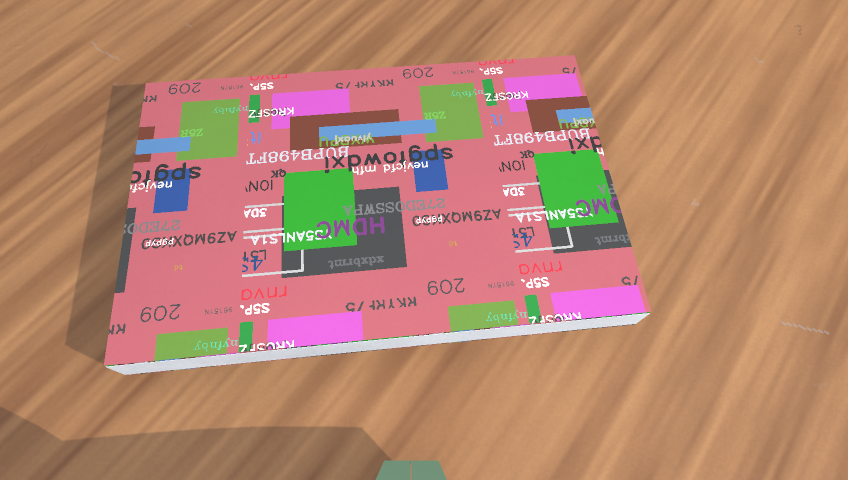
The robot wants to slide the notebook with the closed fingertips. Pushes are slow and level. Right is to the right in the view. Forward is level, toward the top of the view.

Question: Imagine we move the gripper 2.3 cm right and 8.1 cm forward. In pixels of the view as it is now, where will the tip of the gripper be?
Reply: [494, 166]

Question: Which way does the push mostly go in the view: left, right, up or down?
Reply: up

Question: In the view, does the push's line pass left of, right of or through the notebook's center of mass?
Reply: Right of it

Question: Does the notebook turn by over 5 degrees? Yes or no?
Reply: Yes
